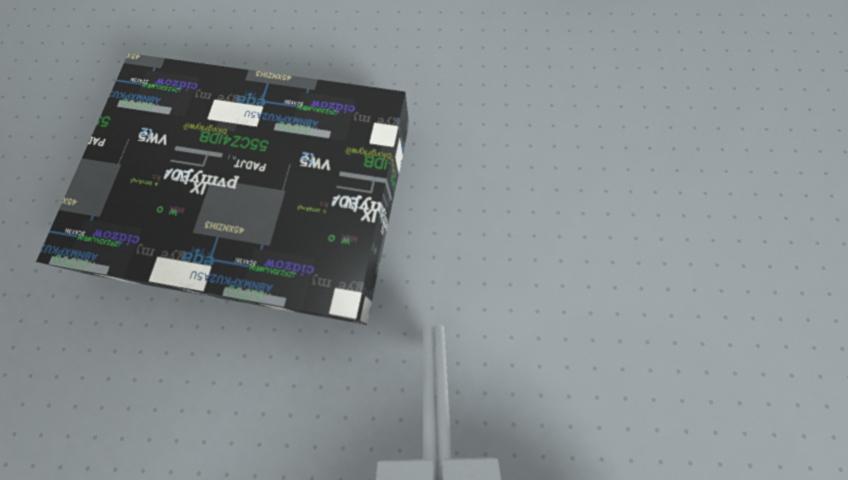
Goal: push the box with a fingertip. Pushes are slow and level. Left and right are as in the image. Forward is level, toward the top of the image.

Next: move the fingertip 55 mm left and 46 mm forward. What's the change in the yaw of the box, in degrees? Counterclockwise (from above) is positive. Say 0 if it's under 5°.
0
